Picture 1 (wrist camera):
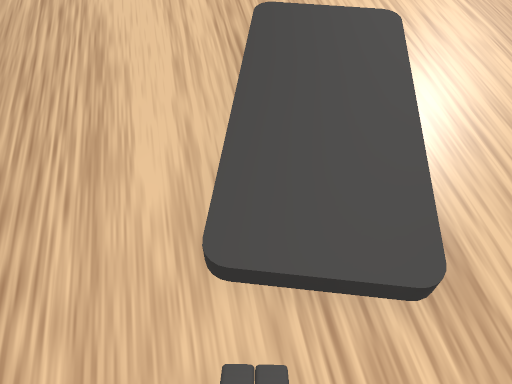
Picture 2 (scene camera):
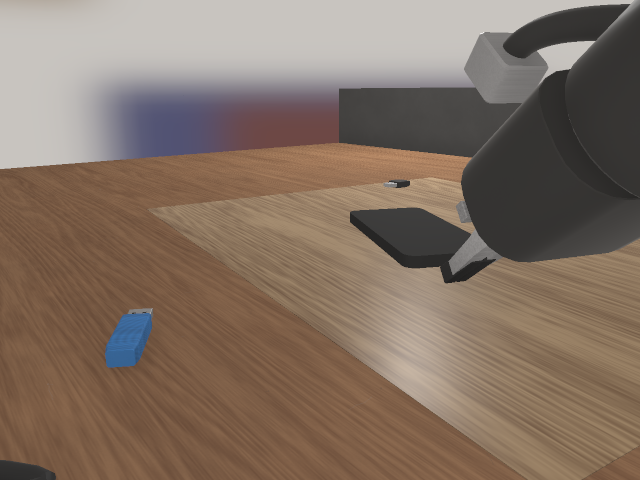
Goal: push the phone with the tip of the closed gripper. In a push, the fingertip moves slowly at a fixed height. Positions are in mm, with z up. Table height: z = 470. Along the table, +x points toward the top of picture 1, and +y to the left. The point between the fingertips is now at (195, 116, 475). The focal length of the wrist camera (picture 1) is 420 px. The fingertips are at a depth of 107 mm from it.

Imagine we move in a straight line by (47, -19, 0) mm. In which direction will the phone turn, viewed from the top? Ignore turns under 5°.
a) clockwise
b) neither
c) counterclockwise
b

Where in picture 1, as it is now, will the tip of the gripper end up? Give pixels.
(313, 227)

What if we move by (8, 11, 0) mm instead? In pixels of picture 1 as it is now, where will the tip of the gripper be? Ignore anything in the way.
(211, 350)
